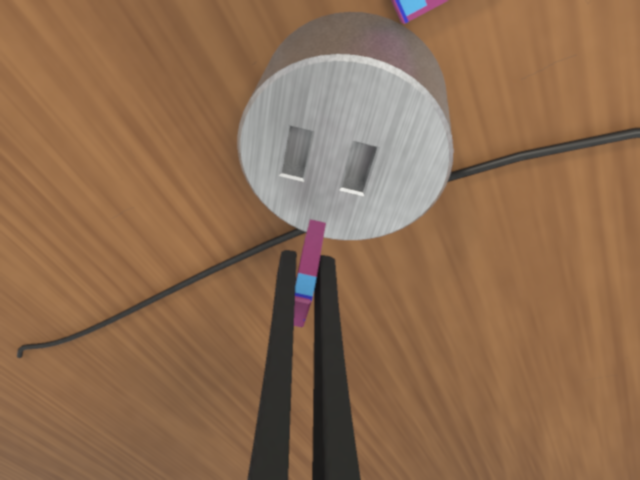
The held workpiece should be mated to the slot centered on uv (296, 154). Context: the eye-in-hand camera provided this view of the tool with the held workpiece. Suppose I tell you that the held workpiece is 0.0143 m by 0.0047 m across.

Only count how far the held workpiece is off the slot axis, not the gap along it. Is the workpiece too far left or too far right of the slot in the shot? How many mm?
Right, 10.7 mm
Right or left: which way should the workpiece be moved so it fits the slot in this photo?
left
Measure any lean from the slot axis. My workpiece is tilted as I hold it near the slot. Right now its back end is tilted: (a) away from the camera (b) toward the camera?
a
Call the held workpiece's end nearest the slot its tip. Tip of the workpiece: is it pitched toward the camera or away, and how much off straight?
Toward, 8.7°
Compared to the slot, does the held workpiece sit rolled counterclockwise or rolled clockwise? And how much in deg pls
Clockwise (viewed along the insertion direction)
0.4° clockwise
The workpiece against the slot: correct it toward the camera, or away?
toward the camera
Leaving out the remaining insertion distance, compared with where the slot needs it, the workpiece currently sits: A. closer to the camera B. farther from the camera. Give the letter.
B
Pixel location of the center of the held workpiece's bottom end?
[314, 234]
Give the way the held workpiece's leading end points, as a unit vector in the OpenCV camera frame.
[0.15, -0.78, 0.61]
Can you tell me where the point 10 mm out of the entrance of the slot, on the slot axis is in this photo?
[289, 175]
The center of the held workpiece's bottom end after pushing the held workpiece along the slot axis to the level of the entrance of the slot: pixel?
[318, 215]
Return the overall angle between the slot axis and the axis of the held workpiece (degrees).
8.8
